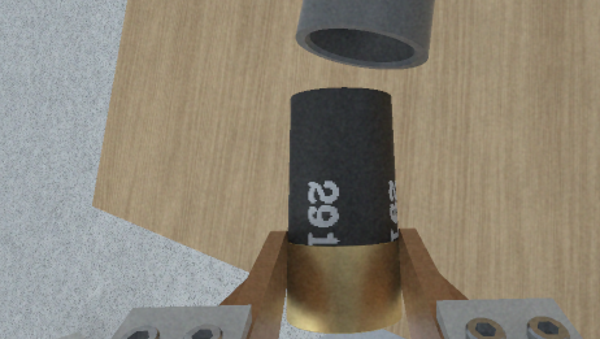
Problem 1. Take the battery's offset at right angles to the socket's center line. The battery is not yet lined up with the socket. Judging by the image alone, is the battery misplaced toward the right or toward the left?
Toward the left

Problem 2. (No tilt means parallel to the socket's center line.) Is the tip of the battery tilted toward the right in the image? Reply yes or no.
no

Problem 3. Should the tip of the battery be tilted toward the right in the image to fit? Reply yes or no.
yes
